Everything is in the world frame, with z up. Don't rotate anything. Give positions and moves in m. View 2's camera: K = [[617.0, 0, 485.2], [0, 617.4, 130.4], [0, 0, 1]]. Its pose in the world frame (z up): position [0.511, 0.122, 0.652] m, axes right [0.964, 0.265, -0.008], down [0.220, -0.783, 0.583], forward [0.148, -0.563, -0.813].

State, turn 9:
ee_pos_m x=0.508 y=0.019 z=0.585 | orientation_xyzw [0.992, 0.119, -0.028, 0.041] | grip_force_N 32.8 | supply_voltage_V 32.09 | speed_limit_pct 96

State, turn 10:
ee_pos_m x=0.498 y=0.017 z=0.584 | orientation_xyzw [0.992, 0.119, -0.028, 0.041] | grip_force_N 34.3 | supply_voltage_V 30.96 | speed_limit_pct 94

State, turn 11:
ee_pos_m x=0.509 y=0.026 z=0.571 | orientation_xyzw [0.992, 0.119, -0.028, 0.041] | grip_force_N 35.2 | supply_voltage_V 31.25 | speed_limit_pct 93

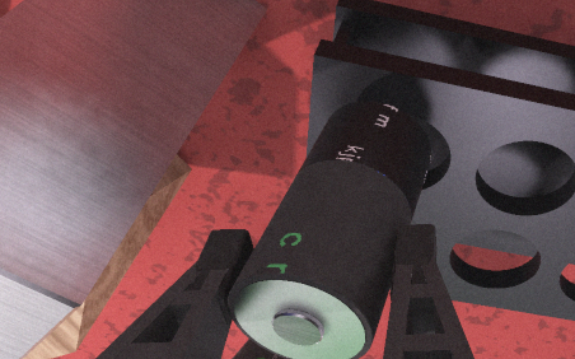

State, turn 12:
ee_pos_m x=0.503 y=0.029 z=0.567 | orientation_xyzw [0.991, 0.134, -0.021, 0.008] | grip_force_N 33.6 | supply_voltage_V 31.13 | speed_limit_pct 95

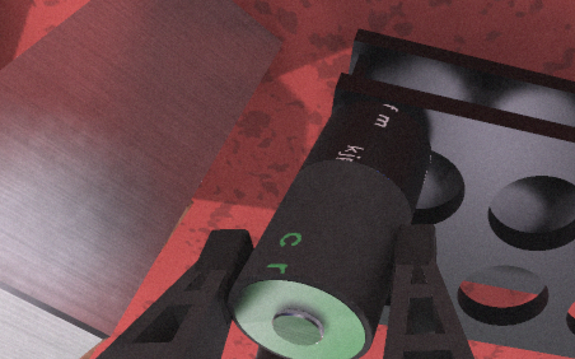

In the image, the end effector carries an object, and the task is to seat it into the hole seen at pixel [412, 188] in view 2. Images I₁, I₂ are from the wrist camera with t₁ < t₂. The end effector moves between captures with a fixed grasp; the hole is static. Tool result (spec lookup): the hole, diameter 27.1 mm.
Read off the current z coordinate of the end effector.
0.567
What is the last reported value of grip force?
33.6 N
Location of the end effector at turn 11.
x=0.509 y=0.026 z=0.571
